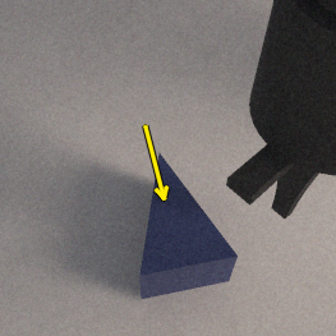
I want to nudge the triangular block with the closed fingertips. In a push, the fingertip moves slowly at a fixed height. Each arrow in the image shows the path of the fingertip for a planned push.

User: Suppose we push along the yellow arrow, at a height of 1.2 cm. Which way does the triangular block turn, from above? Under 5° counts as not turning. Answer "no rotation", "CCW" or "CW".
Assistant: no rotation
